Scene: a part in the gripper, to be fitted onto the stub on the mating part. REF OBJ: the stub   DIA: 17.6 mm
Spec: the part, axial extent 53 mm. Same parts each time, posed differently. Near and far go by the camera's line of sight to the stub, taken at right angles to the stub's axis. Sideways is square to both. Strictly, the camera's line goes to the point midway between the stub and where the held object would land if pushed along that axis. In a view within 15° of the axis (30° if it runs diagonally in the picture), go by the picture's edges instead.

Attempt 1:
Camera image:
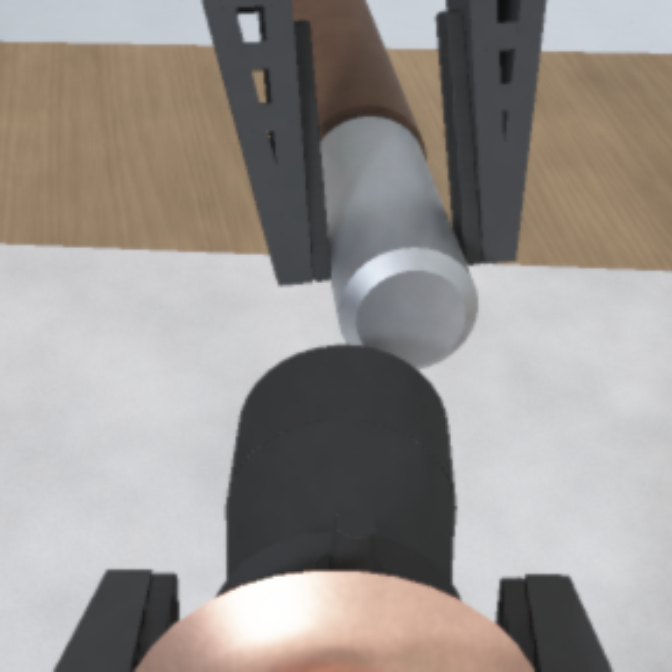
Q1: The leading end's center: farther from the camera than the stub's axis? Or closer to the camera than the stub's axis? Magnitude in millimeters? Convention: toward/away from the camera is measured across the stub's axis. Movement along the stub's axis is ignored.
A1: farther, 6 mm

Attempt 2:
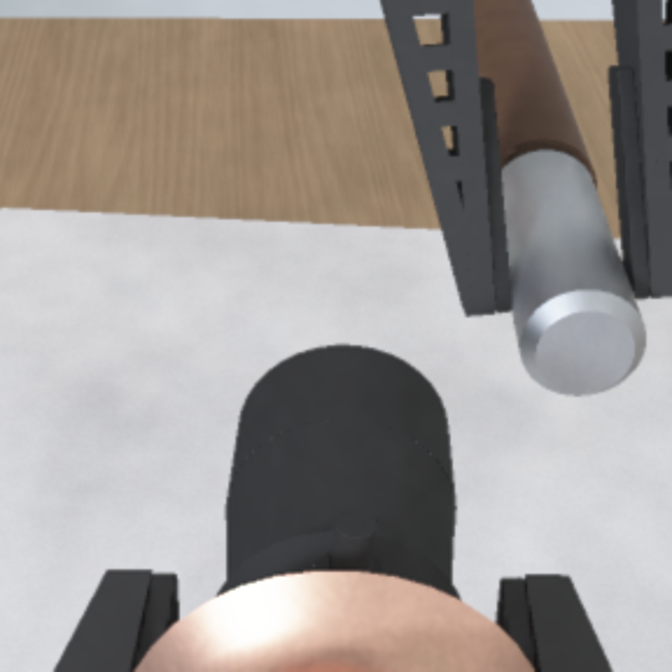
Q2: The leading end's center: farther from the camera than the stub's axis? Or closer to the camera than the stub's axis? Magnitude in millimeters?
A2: closer, 11 mm

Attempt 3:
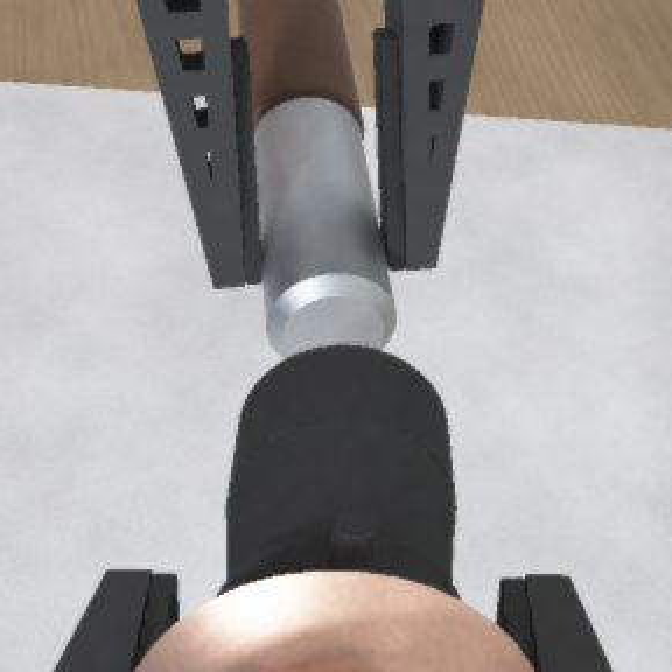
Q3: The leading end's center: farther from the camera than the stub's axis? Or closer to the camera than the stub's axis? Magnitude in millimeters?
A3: closer, 5 mm

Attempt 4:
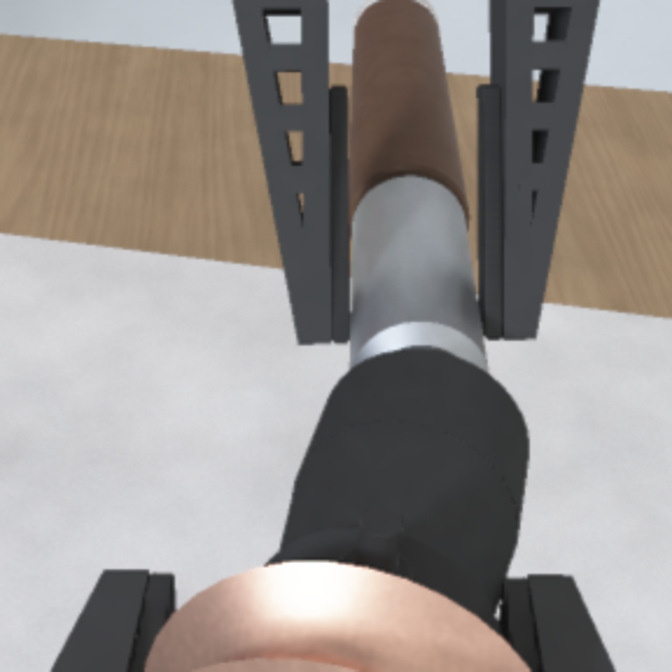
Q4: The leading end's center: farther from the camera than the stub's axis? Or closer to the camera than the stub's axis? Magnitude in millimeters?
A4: 0 mm

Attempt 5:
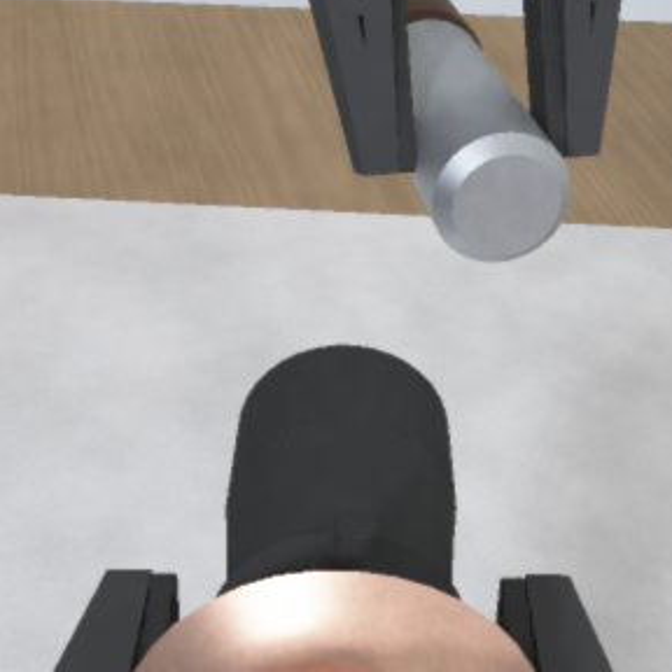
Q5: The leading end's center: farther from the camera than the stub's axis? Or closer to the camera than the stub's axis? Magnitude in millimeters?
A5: farther, 14 mm

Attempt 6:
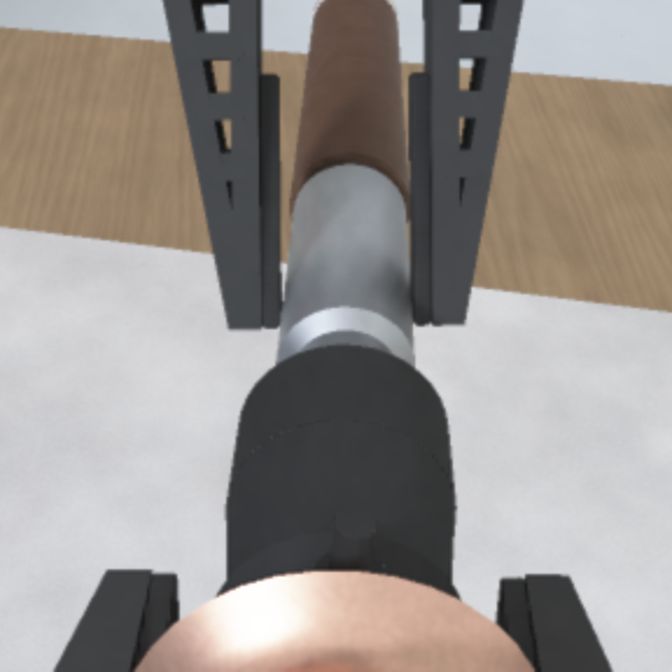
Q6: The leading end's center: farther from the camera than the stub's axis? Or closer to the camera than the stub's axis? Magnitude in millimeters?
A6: 0 mm

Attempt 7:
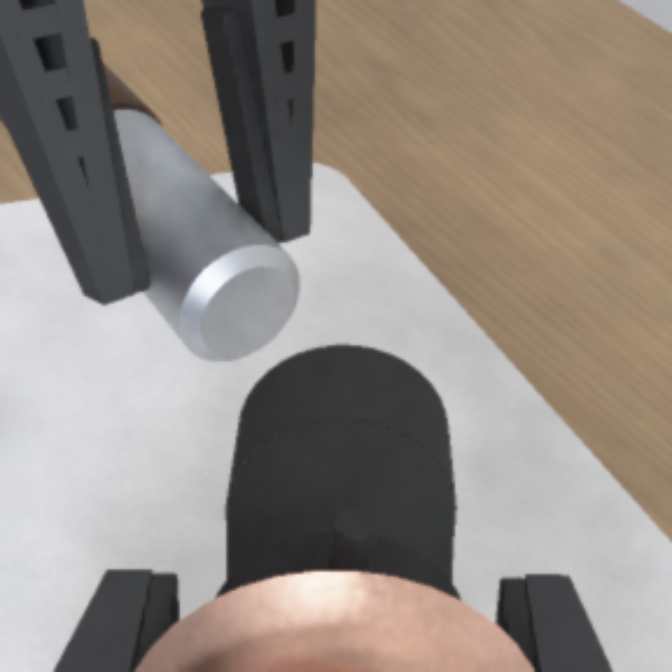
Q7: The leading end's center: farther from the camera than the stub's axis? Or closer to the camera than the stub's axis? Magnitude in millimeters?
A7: farther, 2 mm

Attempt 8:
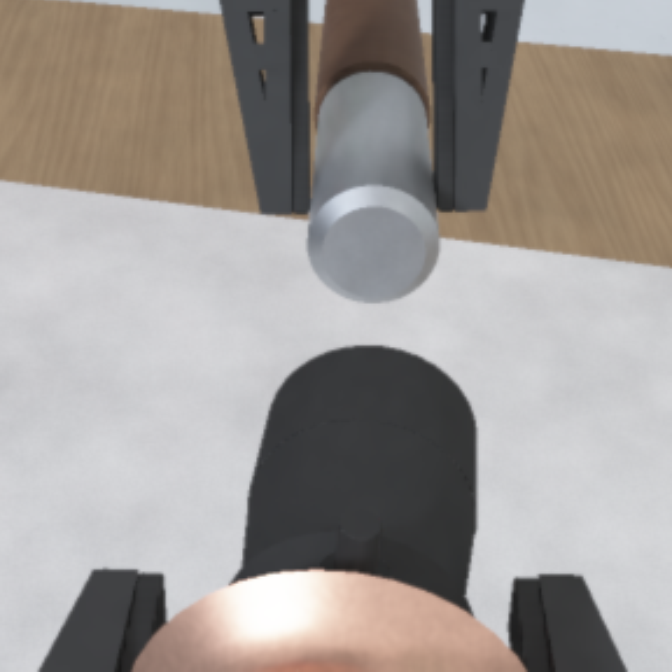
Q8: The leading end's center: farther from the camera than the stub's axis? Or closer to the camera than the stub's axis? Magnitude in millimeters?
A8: farther, 11 mm
